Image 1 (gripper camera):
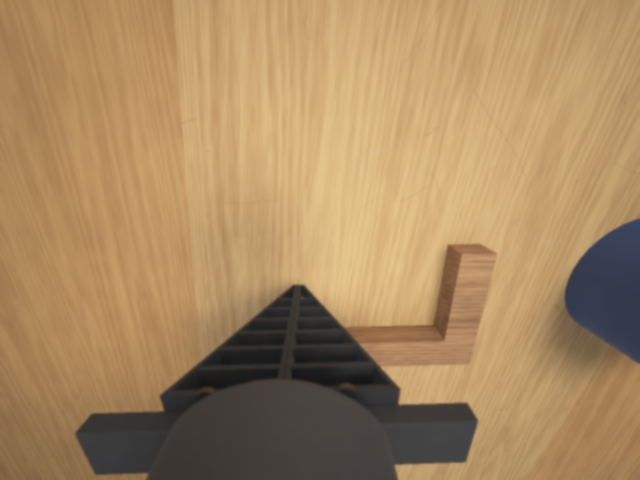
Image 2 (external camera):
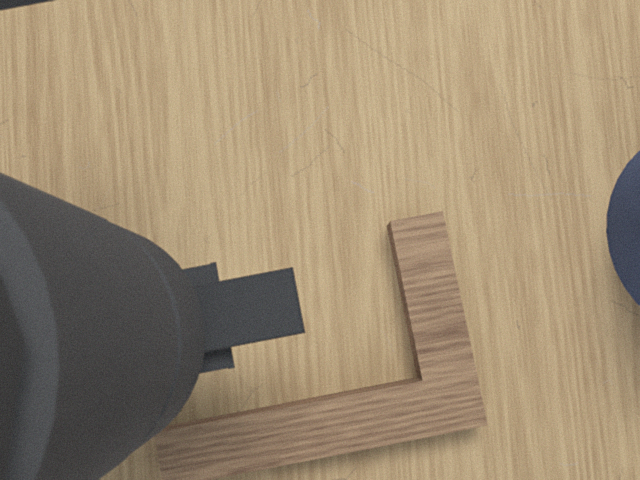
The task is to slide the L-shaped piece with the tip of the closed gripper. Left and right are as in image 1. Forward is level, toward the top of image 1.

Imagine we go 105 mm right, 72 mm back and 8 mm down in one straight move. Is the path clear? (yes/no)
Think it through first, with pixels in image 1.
Path of the gripper's tip: (298, 290) to (447, 369)
Height above the table: 10 mm to 2 mm
After 52 mm, a finger hits the L-shaped piece at (367, 343).
Answer: no
